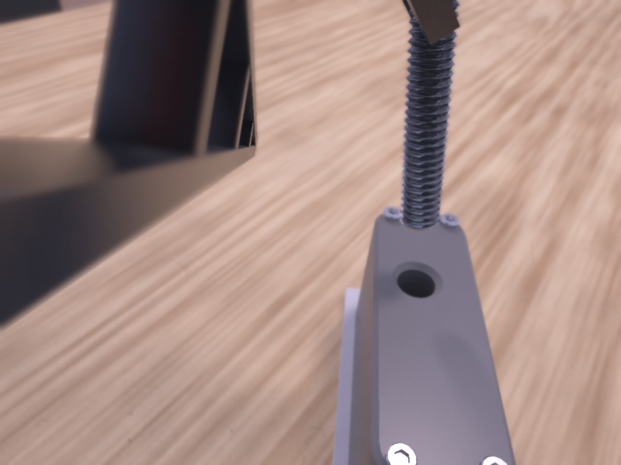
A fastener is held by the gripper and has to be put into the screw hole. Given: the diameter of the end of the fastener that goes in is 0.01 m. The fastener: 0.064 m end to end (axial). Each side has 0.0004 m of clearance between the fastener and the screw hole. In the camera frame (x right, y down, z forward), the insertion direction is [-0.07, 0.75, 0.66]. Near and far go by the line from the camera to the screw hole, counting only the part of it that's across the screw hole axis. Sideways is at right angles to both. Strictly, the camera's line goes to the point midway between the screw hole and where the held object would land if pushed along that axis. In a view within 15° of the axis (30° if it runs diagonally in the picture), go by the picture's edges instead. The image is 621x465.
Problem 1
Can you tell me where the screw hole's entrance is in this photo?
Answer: [417, 279]
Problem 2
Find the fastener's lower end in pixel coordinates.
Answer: [419, 221]
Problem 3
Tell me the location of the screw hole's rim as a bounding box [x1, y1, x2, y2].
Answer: [398, 265, 437, 294]
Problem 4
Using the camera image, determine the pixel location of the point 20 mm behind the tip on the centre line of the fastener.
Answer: [424, 147]
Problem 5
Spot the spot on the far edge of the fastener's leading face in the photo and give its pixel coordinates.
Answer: [422, 211]
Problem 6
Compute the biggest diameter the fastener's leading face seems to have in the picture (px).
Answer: 39 px
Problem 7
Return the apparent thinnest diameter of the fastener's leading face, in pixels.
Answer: 19 px
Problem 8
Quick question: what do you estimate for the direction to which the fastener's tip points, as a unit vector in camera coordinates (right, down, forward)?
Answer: [0.07, 0.84, 0.54]
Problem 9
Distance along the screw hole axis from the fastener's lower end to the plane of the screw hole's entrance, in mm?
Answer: 19.2 mm
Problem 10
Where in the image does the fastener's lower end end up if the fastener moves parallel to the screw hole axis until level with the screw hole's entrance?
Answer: [404, 273]
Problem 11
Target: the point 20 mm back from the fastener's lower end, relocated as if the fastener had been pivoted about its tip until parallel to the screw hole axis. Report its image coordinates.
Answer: [439, 152]
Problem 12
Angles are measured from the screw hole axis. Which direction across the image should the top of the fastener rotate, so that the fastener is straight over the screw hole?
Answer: Right
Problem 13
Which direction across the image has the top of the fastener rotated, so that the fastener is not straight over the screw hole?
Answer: Left
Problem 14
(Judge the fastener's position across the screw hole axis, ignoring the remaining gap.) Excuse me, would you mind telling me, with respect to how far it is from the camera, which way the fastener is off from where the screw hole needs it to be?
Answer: Too far from the camera
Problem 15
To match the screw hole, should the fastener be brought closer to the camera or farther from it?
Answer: Closer
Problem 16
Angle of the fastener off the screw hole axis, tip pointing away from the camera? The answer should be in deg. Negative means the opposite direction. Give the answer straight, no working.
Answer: -5
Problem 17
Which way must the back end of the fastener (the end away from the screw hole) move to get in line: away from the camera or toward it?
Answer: Toward it
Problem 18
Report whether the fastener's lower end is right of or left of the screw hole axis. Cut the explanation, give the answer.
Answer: left
